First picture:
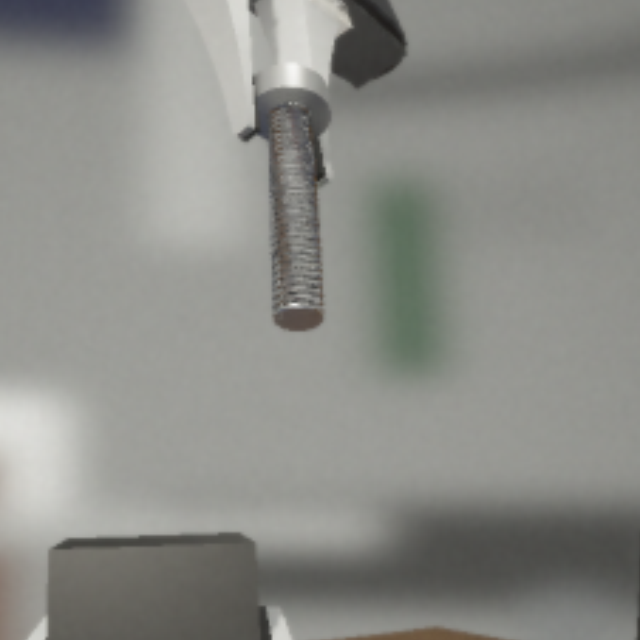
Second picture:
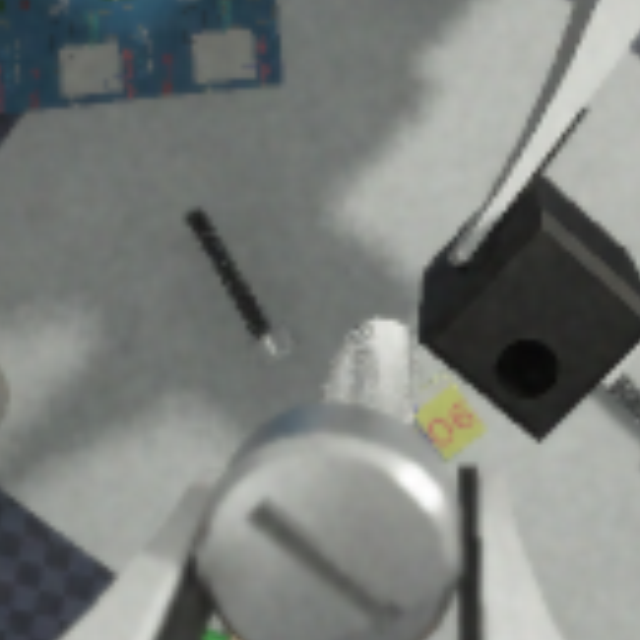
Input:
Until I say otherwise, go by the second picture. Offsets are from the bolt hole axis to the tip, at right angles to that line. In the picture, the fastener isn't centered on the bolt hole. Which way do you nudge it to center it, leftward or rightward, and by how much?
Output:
Rightward, 20.1 mm
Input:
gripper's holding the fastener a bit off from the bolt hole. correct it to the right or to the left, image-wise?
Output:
to the right
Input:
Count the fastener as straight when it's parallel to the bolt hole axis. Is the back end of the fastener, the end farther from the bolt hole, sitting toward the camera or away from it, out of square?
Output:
Toward the camera
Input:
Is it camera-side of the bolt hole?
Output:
Yes.
